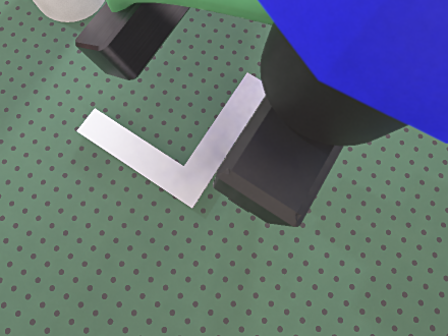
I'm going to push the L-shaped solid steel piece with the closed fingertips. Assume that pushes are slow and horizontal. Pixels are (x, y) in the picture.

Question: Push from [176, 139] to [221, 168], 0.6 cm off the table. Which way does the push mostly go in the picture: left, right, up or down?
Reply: right

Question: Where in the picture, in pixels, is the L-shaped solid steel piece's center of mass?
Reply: [183, 143]

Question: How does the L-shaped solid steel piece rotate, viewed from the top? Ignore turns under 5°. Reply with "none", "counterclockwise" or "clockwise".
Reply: none
